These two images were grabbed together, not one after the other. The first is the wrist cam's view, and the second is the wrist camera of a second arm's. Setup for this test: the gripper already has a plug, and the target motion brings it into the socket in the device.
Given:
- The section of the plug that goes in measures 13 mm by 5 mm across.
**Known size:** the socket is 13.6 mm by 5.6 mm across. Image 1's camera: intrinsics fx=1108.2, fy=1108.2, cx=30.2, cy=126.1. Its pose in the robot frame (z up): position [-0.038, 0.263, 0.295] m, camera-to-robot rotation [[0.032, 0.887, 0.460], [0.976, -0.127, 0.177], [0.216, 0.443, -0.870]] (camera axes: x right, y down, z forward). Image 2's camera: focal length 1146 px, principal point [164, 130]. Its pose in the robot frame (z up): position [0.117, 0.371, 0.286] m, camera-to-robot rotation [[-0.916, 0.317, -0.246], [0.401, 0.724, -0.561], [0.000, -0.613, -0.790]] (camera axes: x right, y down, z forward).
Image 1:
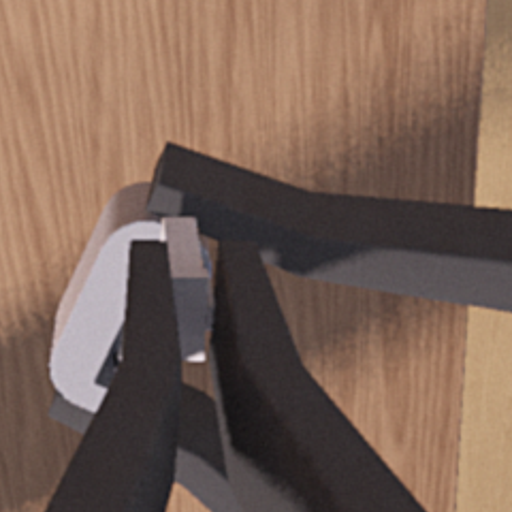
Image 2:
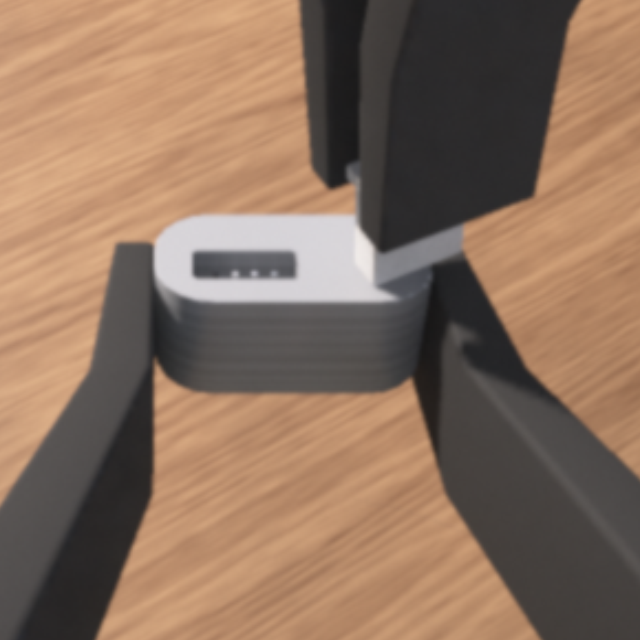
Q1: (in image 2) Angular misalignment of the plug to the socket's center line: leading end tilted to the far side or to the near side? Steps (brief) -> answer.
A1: Leading end at [408, 257]
10 mm back along its center line: [410, 199]
If it were straight, that would be at [418, 194]
The difference has a component of 5.4 px to the near side
At about 4.78 px/mm, that's 5.4 / 4.78 = 1.1 mm
Its back end leans asin(1.1 / 10) = 6° that way, so its leading end points to the far side
Answer: Far side
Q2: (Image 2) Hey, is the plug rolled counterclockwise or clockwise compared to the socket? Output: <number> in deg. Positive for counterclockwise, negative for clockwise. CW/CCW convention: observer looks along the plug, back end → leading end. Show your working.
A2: Across its leading end, its midline runs from [363, 275] to [452, 240]
Matched to the socket, that would run from [357, 261] to [460, 253]
So it's rolled about 22° counterclockwise
Answer: 22
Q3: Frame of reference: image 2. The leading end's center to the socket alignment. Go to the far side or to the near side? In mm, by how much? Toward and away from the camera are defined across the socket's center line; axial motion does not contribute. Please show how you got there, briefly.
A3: Image 2: leading end at [408, 257], socket at [245, 264]
Image 1: leading end at [177, 252], socket at [124, 356]
Let g be the gap along the axis, d the offset away from image 2's camera, and s the offset to the right in image 2
s ≈ 20.5 mm
In image 2 it looks 2.1 mm out along the axis: 0.77 g + 0.64 d - 0.06 s = 2.1
In image 1 it looks -15.9 mm out along the axis: 0.52 g - 0.45 d - 0.72 s = -15.9
Solving: g = 1.1 mm, d = 3.8 mm
Answer: 3.8 mm to the near side
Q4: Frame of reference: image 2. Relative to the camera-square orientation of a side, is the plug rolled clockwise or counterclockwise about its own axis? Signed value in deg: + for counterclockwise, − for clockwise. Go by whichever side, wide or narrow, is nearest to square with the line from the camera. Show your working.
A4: Across its leading end, its midline runs from [363, 275] to [452, 240]
Square to the camera, that would run from [357, 254] to [461, 260]
So it's rolled about 33° counterclockwise
Answer: 33
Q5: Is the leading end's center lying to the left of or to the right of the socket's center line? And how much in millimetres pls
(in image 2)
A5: 20.5 mm right
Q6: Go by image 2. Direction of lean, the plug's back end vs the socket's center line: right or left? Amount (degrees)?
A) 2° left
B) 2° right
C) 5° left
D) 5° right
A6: C
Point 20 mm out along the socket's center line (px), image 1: [122, 431]
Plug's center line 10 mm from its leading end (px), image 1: [182, 291]
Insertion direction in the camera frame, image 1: [0.09, -0.34, 0.94]
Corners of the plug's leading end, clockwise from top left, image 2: [353, 262], [441, 228], [463, 252], [374, 288]
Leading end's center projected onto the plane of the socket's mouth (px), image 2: [407, 264]
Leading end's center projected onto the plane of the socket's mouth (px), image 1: [176, 249]
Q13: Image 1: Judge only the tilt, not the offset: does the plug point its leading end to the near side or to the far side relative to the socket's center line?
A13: Near side
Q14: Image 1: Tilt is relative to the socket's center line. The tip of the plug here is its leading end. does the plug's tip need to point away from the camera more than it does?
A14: yes
